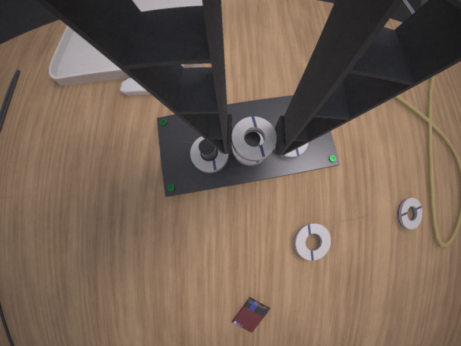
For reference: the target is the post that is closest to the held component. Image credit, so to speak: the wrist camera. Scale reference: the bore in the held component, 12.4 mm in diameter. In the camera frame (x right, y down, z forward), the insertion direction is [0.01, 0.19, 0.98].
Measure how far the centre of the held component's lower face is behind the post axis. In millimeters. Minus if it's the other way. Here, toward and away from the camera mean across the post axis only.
-3.1

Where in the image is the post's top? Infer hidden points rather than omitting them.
[252, 138]

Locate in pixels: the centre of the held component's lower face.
[253, 140]

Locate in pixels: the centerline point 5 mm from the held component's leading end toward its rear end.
[254, 138]

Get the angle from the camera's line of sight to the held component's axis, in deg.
21 deg

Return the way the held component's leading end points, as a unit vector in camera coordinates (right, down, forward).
[0.00, 0.23, 0.97]

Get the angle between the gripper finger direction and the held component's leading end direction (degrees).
2 deg

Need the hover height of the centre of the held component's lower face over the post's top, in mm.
5.2 mm

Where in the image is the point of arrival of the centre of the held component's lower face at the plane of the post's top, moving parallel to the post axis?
[252, 143]
